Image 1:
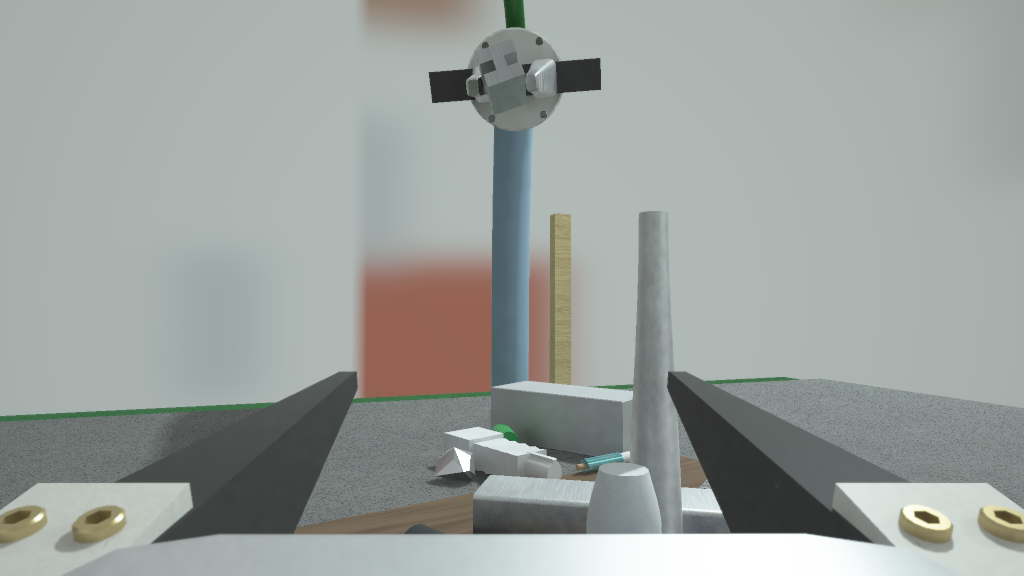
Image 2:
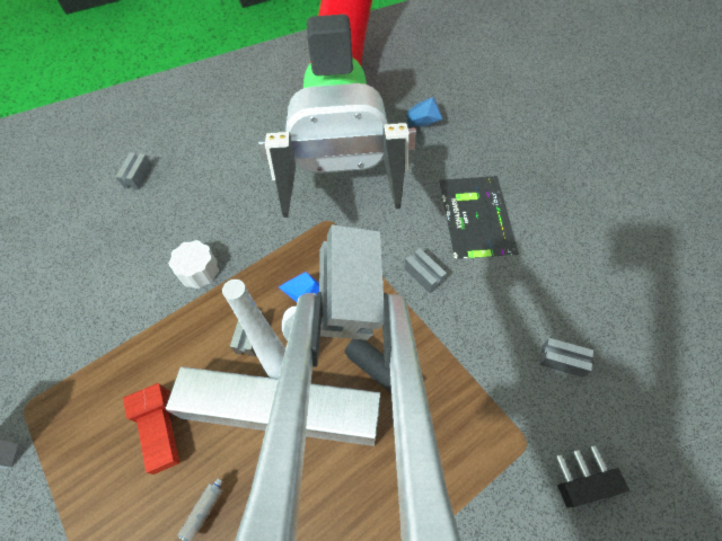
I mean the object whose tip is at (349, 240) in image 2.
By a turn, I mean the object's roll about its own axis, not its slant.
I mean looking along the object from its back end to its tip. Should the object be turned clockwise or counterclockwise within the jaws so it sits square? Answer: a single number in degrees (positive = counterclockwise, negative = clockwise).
16

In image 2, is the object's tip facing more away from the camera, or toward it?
Away
